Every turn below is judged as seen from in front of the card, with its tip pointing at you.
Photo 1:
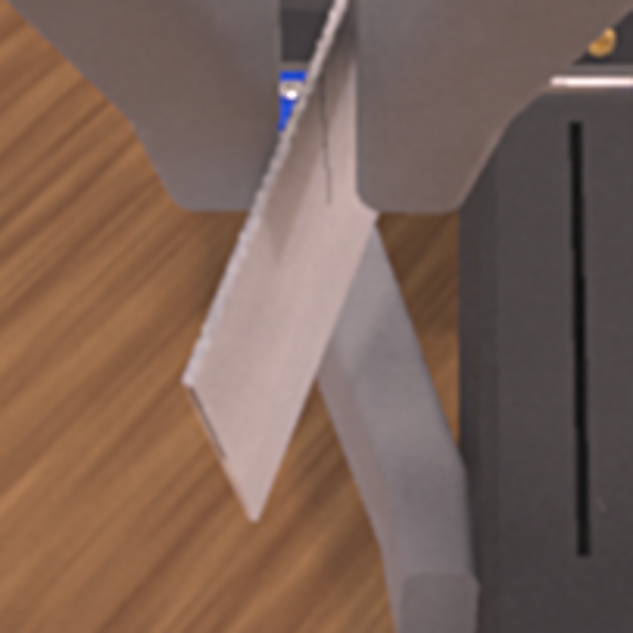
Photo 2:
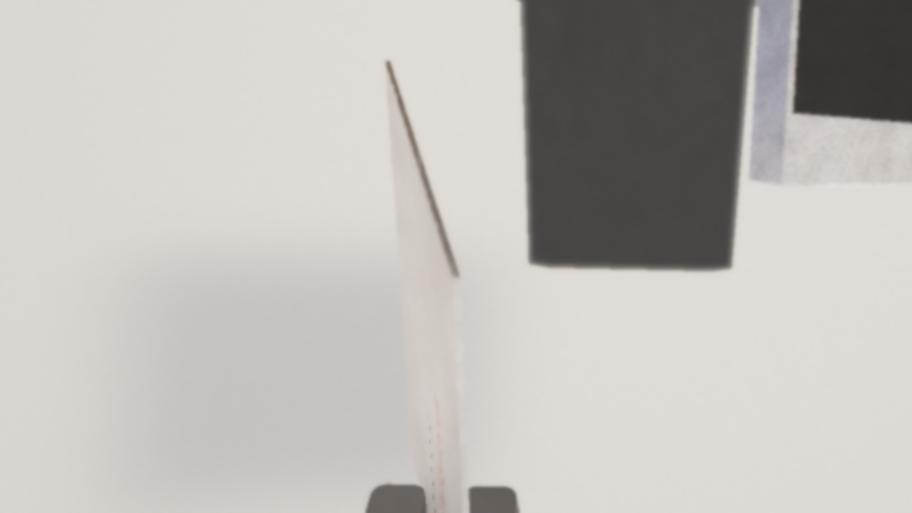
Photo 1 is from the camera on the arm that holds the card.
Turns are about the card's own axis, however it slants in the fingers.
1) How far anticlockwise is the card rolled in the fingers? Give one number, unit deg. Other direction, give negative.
20
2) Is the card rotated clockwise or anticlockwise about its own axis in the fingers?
Anticlockwise
